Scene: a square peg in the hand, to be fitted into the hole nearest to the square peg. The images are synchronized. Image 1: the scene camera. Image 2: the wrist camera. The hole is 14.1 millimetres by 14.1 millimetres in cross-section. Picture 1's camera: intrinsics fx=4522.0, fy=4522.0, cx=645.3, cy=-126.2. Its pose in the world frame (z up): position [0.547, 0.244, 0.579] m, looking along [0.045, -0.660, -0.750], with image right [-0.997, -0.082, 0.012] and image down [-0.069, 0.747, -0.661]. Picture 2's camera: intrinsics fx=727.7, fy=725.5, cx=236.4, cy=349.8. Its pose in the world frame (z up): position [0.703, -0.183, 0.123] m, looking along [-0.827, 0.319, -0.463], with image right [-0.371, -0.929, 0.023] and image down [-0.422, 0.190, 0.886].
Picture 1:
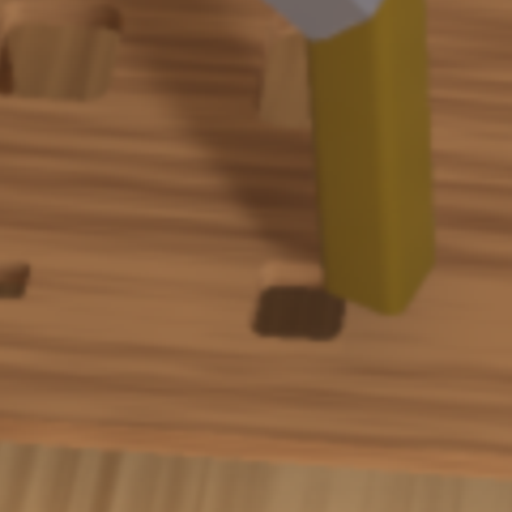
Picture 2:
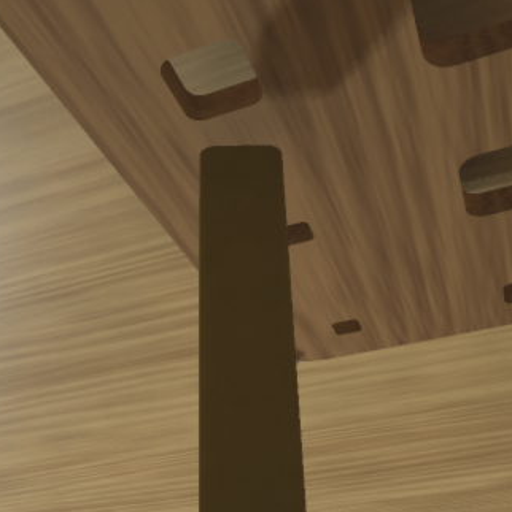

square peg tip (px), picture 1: (379, 270)
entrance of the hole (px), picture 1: (299, 300)
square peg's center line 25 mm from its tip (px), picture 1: (373, 166)
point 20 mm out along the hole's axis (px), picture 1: (293, 219)
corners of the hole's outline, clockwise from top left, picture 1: (259, 259), (352, 266), (340, 342), (246, 335)
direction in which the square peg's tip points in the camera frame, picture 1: [-0.01, 0.66, 0.75]
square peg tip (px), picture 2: (240, 174)
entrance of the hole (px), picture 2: (212, 82)
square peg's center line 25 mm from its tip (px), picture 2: (244, 298)
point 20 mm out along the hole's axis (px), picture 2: (213, 177)
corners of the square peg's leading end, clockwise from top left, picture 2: (198, 146), (283, 144), (279, 199), (202, 200)
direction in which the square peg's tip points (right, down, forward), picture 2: [-0.02, -0.89, 0.46]
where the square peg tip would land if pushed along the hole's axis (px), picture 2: (239, 133)
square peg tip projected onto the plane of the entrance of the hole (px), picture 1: (381, 307)
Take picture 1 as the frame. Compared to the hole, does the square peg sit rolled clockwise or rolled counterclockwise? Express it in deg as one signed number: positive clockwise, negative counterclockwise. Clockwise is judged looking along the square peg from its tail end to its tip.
21
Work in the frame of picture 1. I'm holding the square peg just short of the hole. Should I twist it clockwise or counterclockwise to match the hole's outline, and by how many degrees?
Counterclockwise, 21 degrees.
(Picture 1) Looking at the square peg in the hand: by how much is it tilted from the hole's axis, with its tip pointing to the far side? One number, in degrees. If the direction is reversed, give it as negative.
0
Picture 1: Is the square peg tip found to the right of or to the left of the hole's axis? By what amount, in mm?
12 mm right
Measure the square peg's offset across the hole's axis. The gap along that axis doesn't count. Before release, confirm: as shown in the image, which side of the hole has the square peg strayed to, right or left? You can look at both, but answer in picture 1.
Right
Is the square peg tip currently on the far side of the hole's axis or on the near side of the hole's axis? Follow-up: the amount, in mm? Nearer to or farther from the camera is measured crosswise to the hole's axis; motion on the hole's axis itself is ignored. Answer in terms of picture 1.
2 mm to the near side
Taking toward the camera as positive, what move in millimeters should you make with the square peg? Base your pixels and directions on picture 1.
-2 mm
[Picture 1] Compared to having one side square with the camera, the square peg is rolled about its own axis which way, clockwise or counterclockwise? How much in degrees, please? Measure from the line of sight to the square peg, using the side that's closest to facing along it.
31° clockwise
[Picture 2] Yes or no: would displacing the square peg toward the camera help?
Yes
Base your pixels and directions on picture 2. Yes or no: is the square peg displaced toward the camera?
No
